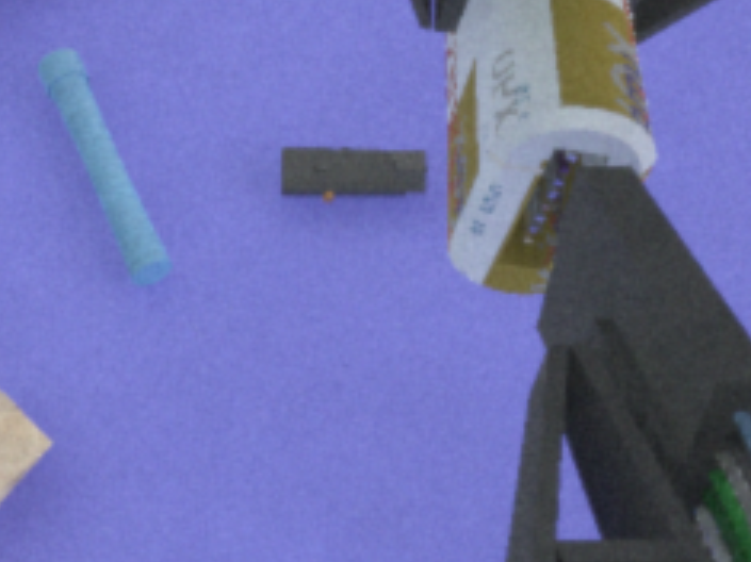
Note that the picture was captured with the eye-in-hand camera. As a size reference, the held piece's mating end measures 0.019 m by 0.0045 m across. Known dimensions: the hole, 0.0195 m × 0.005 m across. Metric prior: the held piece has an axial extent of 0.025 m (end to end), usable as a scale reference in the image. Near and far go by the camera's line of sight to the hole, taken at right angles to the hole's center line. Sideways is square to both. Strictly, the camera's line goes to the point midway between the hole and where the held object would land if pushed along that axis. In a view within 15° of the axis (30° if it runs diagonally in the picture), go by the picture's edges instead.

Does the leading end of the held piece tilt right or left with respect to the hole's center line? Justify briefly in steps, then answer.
Leading end at (579, 248)
20 mm back along its center line: (682, 430)
If it were straight, that would be at (603, 463)
The difference has a component of 81.2 px right
At about 14.83 px/mm, that's 81.2 / 14.83 = 5.5 mm
Its tail end leans asin(5.5 / 20) = 16° that way, so its leading end points left
Final answer: left

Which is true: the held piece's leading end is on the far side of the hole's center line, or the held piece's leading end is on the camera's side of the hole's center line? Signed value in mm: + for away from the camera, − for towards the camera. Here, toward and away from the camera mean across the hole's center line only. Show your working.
Leading end at (579, 248), hole at (550, 213)
Gap along the axis ≈ 8.4 mm
Pushed straight in, it lands at (571, 175)
Its miss has a component of 36.8 px towards the camera
Scale that way ≈ 6.38 px/mm
Offset = 36.8 / 6.38 = 5.8 mm
Final answer: -5.8

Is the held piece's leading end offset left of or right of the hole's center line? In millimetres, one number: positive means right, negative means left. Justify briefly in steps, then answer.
Leading end at (579, 248), hole at (550, 213)
Gap along the axis ≈ 8.4 mm
Pushed straight in, it lands at (571, 175)
Its miss has a component of 24.8 px right
Scale that way ≈ 11.14 px/mm
Offset = 24.8 / 11.14 = 2.2 mm
Final answer: 2.2

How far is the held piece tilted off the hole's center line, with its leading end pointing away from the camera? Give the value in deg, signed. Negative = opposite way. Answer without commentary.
11

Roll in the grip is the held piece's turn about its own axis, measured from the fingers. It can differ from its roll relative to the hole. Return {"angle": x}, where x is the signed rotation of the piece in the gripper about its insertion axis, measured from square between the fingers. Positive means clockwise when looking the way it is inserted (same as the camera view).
{"angle": -3}

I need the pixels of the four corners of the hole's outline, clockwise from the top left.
(554, 147), (611, 156), (546, 270), (497, 262)
